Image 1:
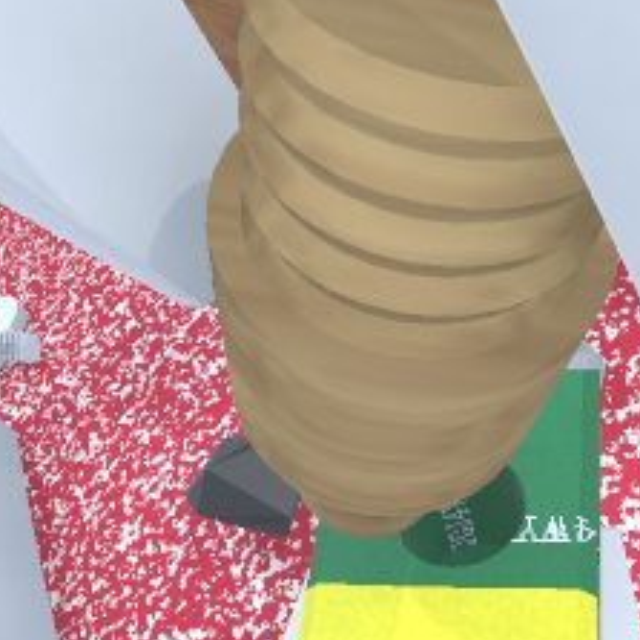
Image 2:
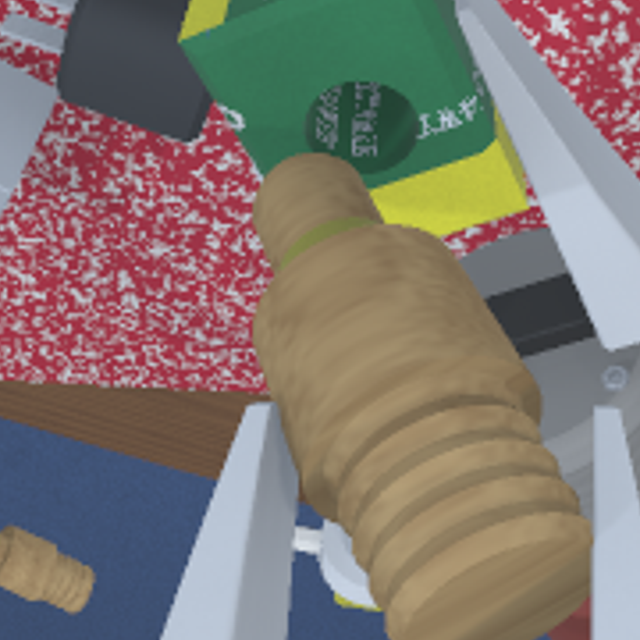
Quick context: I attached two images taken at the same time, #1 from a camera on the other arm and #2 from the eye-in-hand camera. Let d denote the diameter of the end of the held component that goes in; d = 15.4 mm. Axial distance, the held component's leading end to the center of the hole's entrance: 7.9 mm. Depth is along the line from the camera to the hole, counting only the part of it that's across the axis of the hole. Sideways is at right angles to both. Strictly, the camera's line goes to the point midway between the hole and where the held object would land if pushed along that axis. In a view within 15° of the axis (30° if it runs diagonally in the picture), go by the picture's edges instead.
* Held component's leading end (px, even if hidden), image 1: (365, 477)
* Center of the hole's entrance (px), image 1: (457, 505)
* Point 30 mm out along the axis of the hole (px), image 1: (411, 328)
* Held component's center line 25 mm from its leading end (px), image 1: (386, 360)
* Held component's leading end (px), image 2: (303, 193)
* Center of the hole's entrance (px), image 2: (361, 129)
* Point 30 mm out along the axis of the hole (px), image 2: (355, 282)
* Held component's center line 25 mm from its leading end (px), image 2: (363, 320)
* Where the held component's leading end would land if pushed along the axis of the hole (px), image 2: (307, 157)
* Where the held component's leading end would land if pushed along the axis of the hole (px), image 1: (381, 515)
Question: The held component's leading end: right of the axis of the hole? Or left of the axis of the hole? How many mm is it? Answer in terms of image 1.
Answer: 8.7 mm left
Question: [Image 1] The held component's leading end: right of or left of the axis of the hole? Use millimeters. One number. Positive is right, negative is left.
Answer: -8.7
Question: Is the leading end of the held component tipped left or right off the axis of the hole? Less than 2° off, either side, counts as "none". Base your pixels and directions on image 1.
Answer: Left
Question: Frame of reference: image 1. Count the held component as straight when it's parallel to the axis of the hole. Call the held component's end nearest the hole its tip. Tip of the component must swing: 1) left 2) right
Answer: 2
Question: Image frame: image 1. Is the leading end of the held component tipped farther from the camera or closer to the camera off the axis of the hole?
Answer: Farther
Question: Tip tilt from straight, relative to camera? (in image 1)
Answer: 15° away from the camera.
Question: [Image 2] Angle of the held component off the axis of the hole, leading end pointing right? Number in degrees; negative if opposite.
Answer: -20
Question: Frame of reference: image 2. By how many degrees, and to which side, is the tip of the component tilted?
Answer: 20° to the left
